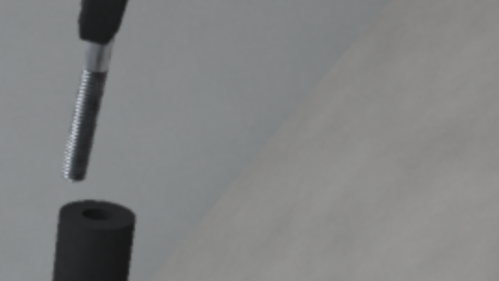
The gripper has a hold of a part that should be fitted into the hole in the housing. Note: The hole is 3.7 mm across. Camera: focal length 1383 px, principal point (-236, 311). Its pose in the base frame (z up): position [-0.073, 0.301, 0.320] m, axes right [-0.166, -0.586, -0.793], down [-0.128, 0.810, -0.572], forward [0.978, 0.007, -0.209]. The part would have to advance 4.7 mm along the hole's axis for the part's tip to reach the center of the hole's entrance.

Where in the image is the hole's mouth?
(97, 214)

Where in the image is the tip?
(73, 176)

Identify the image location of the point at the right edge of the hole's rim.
(112, 215)

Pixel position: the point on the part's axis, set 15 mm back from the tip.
(96, 60)

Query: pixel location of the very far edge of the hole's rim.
(97, 208)

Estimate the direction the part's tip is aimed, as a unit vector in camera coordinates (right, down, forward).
[-0.05, 0.82, 0.57]

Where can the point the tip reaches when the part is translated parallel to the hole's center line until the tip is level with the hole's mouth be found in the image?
(69, 212)

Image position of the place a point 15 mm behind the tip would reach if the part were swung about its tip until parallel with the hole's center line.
(85, 54)

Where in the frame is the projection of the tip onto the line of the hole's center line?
(101, 178)

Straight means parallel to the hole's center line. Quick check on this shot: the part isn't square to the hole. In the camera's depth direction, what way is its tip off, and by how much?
Away from the camera, 7°

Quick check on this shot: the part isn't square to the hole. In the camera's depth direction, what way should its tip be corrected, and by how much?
Toward the camera, 7°

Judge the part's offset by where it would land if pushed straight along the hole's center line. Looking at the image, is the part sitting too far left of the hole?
Yes

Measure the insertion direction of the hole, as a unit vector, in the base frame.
[0.33, 0.72, -0.61]

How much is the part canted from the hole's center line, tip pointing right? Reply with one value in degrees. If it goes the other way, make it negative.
-5

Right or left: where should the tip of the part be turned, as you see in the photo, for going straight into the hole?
right

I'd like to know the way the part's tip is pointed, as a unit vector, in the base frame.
[0.46, 0.70, -0.55]
